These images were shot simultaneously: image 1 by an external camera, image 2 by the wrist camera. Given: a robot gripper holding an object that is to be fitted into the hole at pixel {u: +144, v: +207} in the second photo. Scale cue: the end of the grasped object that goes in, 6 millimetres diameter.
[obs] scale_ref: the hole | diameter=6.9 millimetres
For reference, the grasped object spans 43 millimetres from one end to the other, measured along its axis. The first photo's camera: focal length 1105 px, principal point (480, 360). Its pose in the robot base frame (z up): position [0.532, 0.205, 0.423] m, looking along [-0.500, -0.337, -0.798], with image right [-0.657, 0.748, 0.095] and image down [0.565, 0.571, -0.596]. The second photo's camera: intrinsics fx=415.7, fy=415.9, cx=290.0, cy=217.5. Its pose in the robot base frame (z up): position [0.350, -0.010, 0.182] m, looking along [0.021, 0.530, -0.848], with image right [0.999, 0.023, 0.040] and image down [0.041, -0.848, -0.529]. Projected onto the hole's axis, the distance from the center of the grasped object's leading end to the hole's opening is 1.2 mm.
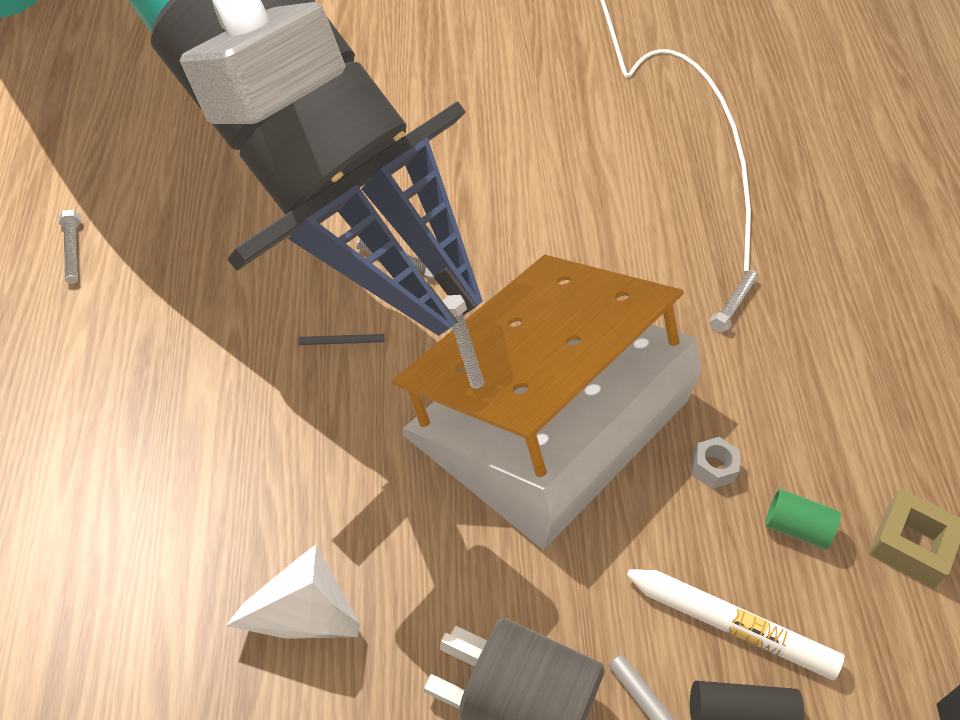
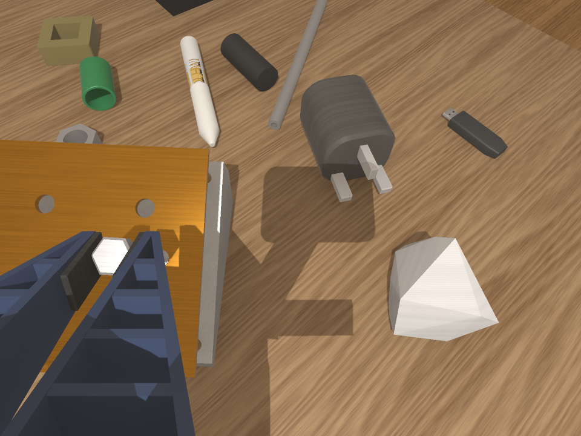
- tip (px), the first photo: (477, 384)
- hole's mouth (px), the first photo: (520, 388)
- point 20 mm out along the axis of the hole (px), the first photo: (509, 349)
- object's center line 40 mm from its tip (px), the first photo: (453, 306)
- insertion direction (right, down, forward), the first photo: [0.24, 0.79, 0.57]
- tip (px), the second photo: (160, 257)
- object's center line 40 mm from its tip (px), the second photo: (115, 256)
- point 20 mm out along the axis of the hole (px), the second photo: (124, 199)
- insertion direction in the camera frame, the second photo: [-0.03, 0.11, 0.99]
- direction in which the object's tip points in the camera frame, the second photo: [-0.03, 0.11, 0.99]
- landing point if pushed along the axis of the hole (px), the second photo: (161, 258)
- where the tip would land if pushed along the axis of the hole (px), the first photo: (478, 386)
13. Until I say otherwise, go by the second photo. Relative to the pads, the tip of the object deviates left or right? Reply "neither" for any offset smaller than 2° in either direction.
neither
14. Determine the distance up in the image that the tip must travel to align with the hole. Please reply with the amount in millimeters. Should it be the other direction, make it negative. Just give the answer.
16
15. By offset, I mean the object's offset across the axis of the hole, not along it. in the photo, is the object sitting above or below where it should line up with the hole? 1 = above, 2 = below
2
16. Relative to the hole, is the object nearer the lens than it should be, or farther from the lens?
Nearer
